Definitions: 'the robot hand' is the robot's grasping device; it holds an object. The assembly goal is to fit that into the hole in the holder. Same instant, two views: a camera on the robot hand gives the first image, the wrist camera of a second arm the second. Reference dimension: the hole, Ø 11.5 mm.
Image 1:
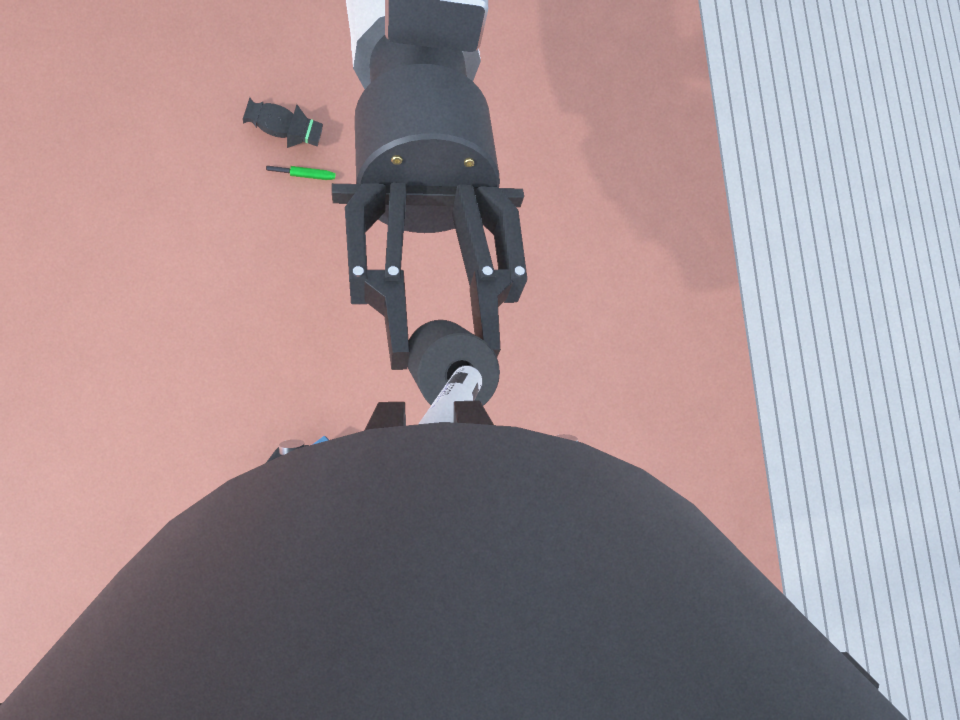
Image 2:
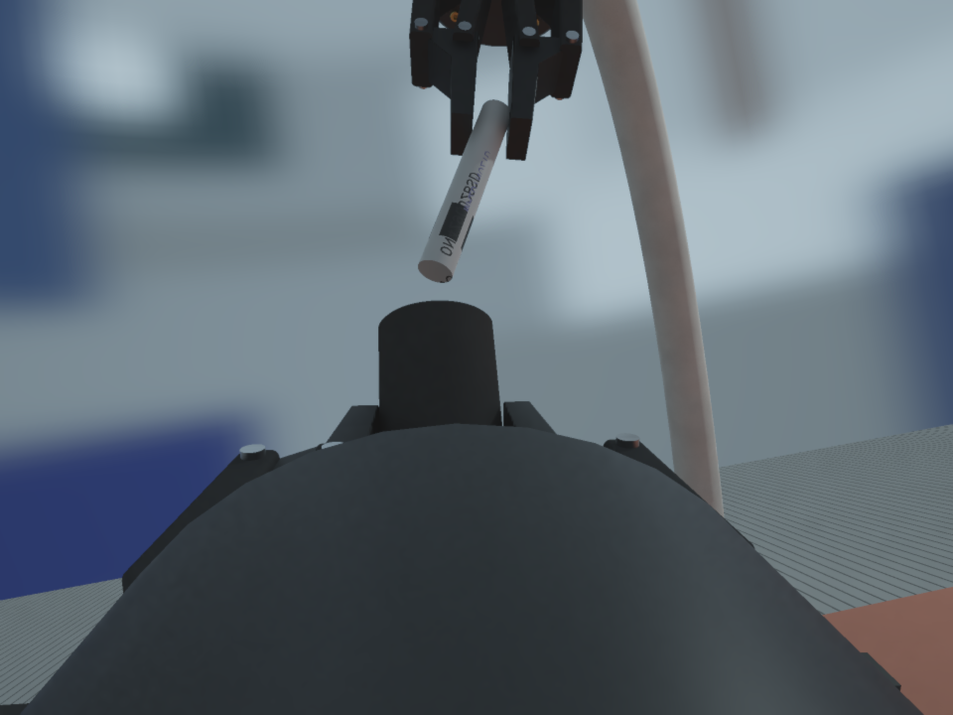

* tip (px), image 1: [467, 380]
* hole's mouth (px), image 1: [461, 375]
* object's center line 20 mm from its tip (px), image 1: [457, 396]
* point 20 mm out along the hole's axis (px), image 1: [473, 386]
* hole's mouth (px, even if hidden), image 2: [432, 327]
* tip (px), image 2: [435, 271]
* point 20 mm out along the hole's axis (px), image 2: [429, 266]
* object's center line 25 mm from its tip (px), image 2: [459, 208]
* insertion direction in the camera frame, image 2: [0.08, 0.92, -0.39]
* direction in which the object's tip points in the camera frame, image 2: [-0.27, 0.86, -0.44]
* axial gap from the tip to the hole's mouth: 17.2 mm
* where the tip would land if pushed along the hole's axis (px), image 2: [438, 324]
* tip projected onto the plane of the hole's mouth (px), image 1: [458, 371]
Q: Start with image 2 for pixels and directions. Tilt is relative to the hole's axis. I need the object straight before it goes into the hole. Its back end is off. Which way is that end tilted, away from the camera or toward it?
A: Away from the camera.
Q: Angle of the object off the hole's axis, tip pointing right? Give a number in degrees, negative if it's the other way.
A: -20
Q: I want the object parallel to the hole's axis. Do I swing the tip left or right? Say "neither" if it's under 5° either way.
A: right
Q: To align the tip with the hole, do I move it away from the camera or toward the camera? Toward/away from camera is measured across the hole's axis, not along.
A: away
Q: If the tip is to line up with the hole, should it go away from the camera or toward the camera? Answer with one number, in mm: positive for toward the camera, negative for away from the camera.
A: -1.7
